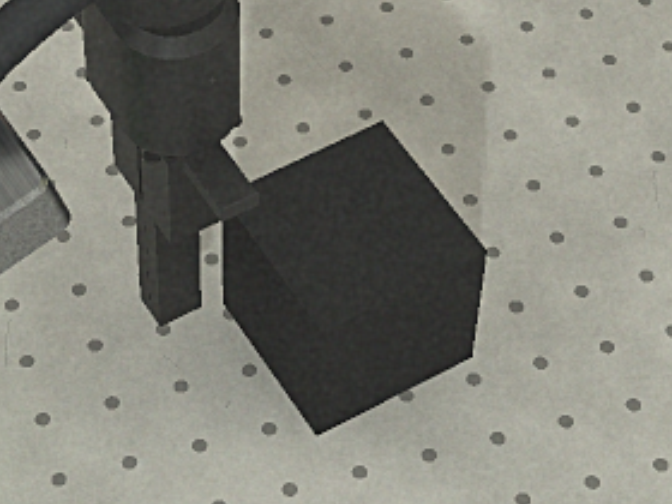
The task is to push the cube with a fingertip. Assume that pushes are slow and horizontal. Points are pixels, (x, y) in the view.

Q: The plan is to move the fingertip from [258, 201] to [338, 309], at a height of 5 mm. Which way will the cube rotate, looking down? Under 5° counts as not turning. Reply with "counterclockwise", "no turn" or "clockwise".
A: no turn

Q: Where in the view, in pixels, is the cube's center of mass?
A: [349, 278]

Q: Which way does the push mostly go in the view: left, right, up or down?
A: down
